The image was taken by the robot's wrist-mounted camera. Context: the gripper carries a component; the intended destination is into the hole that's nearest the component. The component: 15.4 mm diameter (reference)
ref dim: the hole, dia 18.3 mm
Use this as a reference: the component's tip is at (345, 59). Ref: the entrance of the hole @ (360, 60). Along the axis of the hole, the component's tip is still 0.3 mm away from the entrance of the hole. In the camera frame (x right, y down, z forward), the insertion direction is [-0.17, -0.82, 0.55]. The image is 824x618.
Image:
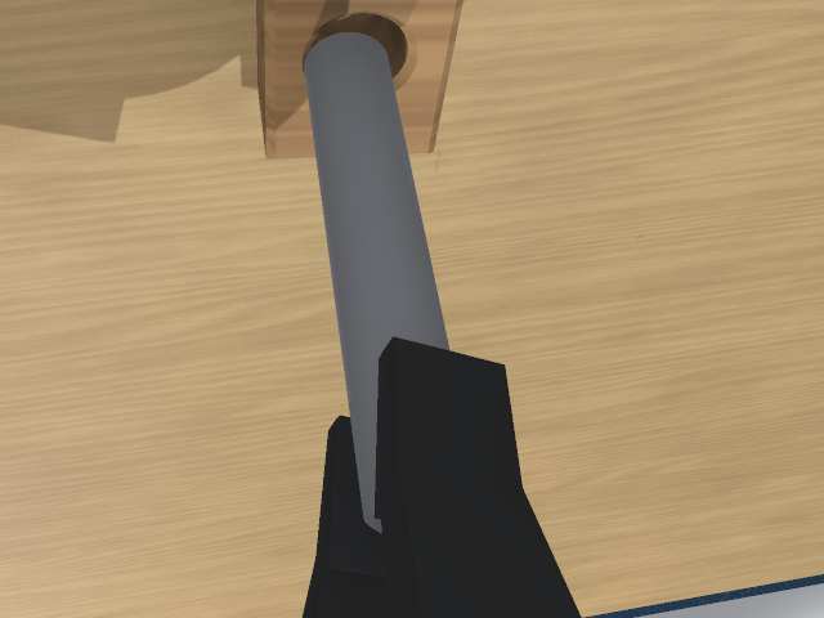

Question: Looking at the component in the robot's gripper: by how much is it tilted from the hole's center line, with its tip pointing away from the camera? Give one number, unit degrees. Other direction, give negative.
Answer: 0
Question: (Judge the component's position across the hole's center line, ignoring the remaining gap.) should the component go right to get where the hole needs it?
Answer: yes
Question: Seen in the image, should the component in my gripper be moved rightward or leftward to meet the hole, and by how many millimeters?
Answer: Rightward, 2.7 mm
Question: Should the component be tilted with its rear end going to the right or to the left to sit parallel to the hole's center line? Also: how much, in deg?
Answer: 1° right
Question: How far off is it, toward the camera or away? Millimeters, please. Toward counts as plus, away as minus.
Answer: +1.1 mm
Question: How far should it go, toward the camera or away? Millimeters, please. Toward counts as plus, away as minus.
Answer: -1.1 mm
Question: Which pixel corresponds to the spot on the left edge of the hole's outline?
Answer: (312, 70)
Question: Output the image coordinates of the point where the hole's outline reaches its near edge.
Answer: (352, 20)
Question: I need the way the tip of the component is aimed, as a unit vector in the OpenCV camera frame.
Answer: [-0.15, -0.82, 0.56]
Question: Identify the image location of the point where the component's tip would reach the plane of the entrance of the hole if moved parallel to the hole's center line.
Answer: (345, 58)
